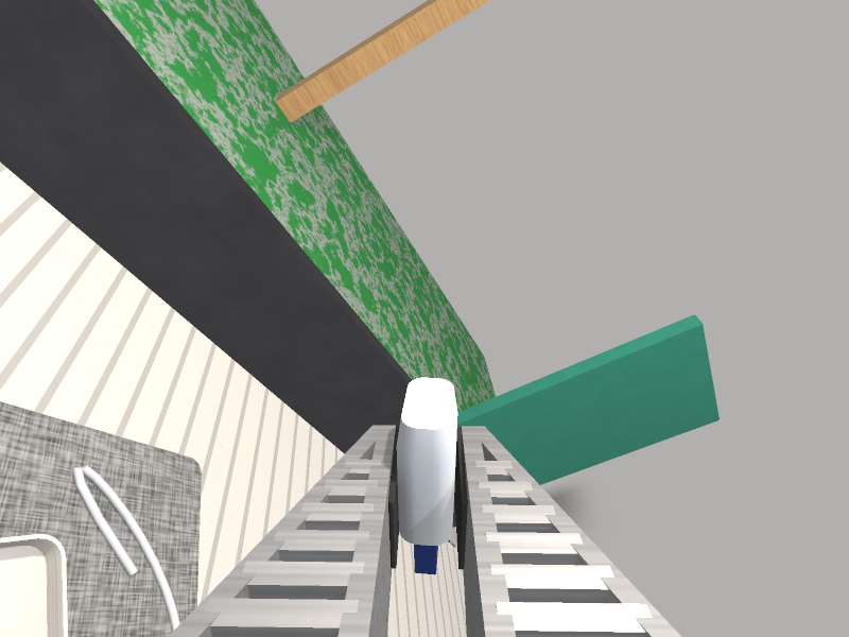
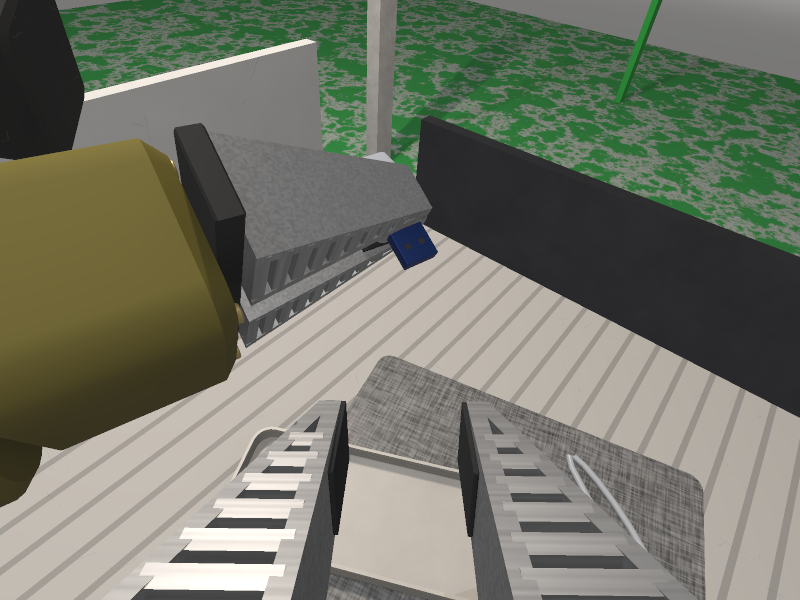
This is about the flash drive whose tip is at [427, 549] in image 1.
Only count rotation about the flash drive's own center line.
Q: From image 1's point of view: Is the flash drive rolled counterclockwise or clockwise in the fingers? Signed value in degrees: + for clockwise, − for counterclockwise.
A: 5
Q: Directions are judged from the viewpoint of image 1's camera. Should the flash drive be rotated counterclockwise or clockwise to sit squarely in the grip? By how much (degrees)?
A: Counterclockwise, 5°
